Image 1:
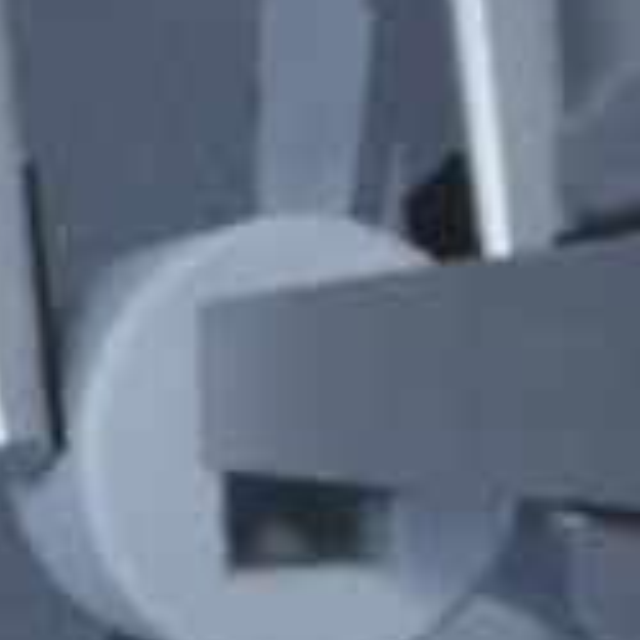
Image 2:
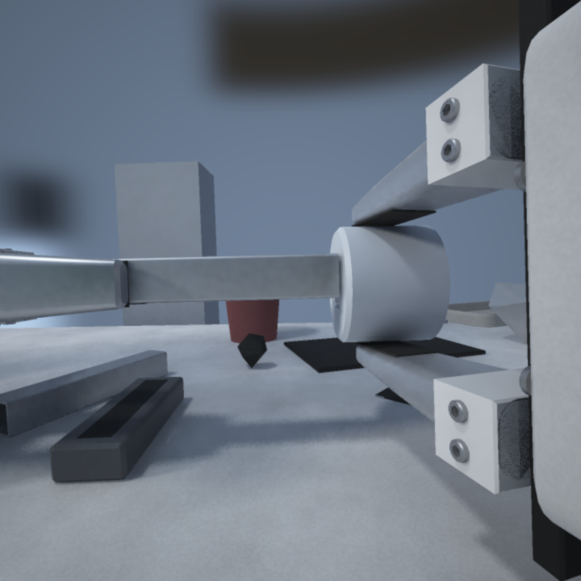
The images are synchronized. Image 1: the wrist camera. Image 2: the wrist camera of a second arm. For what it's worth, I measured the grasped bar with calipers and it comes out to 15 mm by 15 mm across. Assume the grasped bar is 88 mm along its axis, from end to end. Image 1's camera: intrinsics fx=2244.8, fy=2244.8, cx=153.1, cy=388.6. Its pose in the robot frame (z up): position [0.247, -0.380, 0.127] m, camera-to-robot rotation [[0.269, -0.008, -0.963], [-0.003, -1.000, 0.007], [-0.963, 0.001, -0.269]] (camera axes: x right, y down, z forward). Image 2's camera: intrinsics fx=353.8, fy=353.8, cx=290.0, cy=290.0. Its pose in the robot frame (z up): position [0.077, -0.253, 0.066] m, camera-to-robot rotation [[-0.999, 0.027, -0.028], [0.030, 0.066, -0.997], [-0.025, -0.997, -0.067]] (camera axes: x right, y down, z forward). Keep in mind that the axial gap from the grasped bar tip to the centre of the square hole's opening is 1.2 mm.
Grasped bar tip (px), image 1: (279, 382)
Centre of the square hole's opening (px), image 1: (312, 482)
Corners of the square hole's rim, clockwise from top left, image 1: (227, 399), (390, 393), (395, 564), (233, 573)
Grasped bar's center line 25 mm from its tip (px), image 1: (382, 379)
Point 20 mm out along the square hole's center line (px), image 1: (395, 490)
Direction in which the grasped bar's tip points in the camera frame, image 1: [-0.27, 0.01, 0.96]
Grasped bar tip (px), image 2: (335, 275)
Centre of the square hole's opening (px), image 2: (335, 284)
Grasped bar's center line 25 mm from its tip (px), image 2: (265, 277)
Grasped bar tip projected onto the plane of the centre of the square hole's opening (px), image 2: (339, 275)
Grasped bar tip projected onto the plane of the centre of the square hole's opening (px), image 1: (274, 382)
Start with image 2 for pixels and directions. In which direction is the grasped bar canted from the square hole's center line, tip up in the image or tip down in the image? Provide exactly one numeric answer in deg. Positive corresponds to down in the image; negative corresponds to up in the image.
0
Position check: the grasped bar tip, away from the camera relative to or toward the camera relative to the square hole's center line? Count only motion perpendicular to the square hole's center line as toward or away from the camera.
Toward
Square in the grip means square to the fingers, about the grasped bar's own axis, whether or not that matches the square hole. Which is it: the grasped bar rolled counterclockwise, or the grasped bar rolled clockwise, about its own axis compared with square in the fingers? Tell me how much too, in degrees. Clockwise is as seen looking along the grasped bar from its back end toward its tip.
0°
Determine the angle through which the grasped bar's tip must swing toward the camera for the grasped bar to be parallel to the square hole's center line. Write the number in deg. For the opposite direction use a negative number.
0
